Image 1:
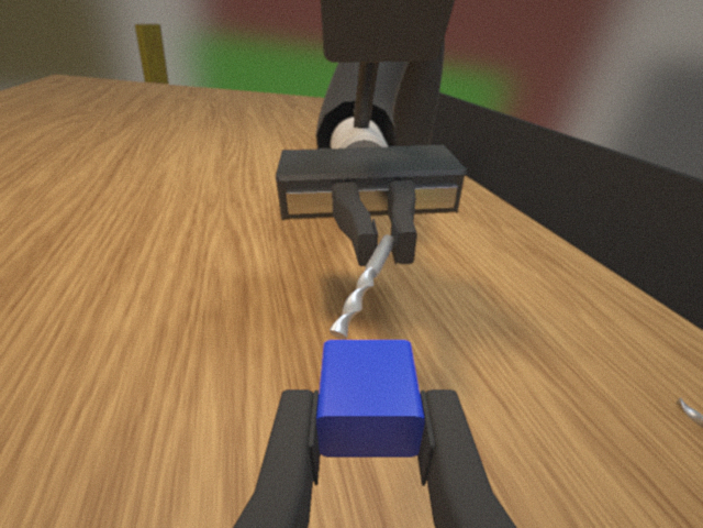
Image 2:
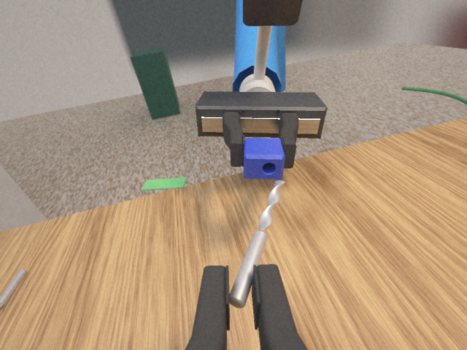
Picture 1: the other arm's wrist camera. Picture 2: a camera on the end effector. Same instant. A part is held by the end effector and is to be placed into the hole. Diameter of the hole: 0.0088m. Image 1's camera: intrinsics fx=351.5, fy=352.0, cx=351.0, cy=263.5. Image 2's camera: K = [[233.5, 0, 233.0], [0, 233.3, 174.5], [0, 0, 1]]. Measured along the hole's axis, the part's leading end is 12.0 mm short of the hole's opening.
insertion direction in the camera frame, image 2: [0.06, -0.56, 0.83]
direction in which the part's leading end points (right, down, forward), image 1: [-0.32, 0.49, -0.82]
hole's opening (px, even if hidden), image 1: x=356, y=355
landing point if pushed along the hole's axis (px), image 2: x=278, y=172
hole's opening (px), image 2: x=268, y=168
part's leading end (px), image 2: x=280, y=182
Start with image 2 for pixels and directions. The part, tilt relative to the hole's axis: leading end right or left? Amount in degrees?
right, 19°
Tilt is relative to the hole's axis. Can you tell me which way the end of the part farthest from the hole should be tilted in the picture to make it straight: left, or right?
Right
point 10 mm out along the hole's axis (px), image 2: x=269, y=177
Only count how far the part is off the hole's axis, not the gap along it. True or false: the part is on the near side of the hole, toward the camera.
False
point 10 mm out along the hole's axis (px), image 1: x=356, y=333
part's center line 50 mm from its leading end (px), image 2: x=257, y=243
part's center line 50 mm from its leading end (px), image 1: x=374, y=267
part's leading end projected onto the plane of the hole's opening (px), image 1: x=336, y=360
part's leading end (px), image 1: x=338, y=334
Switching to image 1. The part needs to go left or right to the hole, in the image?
Right
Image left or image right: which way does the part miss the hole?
Image left
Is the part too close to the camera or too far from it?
Too far
